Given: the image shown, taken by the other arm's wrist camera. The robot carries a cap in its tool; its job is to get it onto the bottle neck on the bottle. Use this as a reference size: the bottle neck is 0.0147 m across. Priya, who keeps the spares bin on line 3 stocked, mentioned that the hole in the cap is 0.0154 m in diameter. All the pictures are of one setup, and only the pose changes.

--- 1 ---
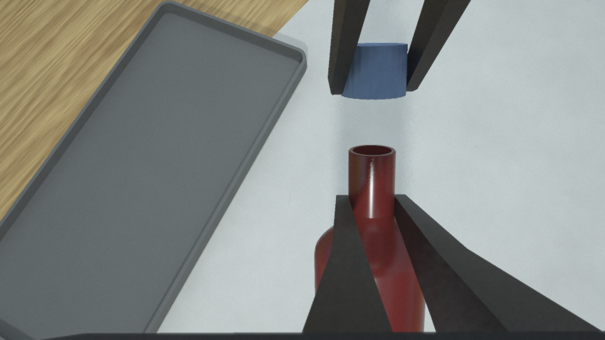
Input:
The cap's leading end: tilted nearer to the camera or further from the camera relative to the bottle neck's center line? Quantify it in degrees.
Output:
0 deg
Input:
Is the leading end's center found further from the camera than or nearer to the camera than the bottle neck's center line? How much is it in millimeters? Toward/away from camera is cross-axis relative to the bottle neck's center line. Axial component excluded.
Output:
0 mm
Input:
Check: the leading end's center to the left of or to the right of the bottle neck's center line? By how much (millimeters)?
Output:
0 mm
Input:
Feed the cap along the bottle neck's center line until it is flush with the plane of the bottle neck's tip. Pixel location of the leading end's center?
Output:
(372, 150)

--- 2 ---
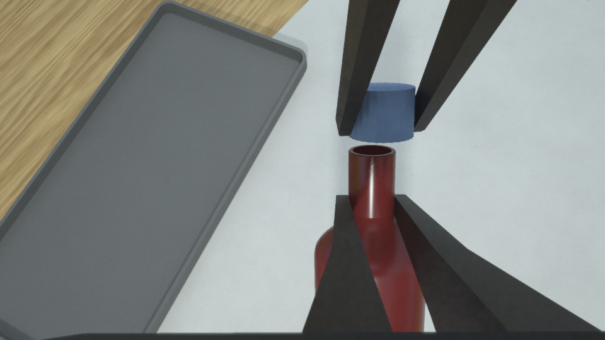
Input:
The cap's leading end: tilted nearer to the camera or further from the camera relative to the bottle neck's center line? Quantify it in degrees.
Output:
0 deg
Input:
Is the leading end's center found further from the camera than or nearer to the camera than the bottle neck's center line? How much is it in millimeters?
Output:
Nearer, 3 mm
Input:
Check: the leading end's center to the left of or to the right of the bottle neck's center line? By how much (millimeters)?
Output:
Right, 3 mm
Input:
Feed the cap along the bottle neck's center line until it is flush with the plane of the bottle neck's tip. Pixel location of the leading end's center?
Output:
(380, 152)

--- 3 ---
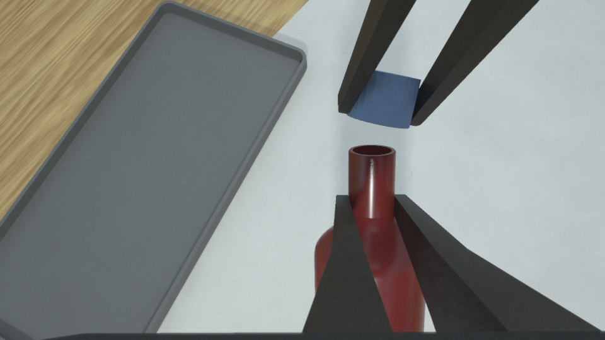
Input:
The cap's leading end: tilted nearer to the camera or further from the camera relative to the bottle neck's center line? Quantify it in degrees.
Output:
Nearer, 5 deg
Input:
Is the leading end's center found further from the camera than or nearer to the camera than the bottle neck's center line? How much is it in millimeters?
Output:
0 mm
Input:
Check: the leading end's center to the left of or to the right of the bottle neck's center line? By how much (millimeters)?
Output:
Right, 2 mm
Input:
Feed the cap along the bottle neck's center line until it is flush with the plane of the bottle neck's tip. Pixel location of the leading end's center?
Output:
(377, 149)

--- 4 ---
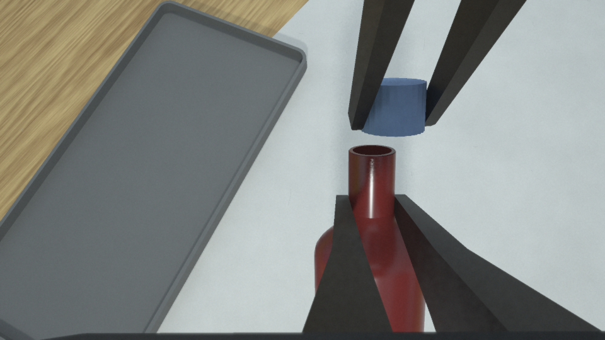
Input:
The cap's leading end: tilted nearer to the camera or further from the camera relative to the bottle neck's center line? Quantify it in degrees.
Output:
0 deg
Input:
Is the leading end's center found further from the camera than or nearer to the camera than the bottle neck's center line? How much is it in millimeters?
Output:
Further, 1 mm
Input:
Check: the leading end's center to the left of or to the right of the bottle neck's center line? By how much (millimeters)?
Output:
Right, 6 mm
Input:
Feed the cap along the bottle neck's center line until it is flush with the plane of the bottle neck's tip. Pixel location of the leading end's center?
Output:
(391, 149)

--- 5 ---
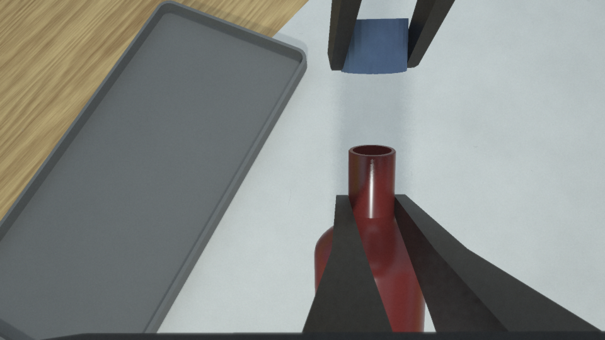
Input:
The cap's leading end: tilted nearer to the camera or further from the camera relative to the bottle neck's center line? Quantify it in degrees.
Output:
0 deg
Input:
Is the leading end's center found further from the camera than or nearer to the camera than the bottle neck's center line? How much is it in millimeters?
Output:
0 mm
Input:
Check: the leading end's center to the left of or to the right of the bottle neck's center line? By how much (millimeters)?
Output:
0 mm
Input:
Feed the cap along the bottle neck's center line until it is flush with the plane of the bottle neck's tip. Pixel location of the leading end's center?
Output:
(372, 150)

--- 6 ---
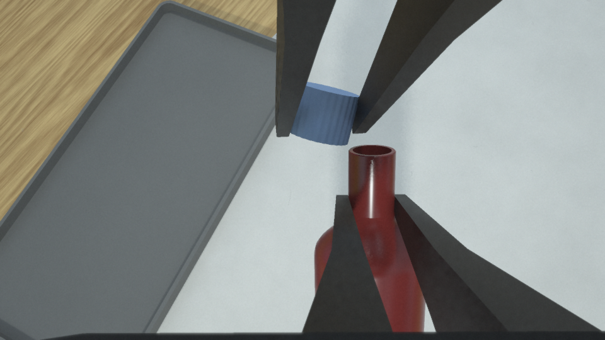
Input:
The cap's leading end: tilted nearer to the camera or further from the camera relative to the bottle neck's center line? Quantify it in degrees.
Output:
Nearer, 3 deg
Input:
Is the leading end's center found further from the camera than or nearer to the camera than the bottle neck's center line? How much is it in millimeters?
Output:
Nearer, 2 mm
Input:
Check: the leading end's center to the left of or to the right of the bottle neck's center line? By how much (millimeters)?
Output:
Left, 17 mm
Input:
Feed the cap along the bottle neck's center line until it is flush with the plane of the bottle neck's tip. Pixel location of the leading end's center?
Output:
(317, 152)

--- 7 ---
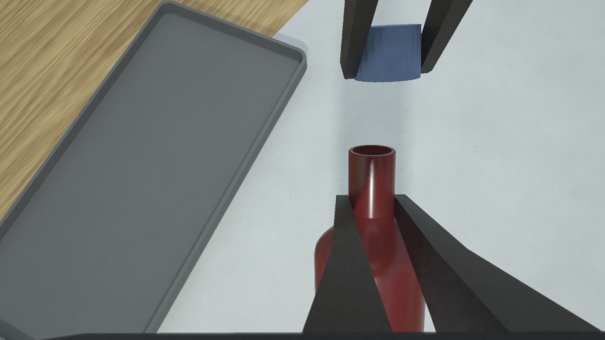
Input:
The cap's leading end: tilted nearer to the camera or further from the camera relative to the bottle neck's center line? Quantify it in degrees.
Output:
Further, 1 deg
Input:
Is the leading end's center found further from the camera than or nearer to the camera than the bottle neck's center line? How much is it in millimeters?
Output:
Nearer, 2 mm
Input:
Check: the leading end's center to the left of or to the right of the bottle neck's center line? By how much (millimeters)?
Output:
Right, 4 mm
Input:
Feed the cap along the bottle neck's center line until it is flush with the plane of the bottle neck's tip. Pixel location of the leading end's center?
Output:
(385, 151)

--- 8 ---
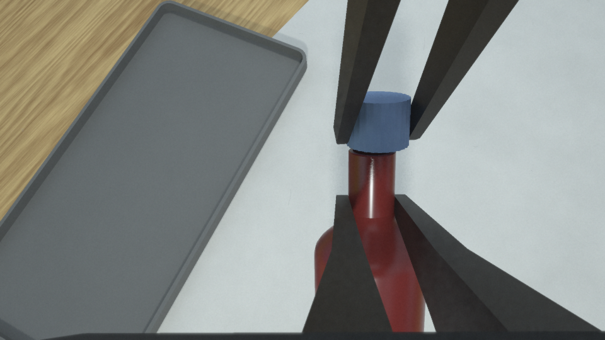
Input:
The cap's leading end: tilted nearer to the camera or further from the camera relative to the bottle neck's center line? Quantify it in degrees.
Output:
Further, 2 deg
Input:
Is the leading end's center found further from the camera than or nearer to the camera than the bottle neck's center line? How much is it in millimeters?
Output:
Further, 2 mm
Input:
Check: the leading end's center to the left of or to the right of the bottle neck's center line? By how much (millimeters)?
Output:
Right, 2 mm
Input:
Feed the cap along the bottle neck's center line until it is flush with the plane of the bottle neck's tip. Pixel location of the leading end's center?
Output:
(377, 148)
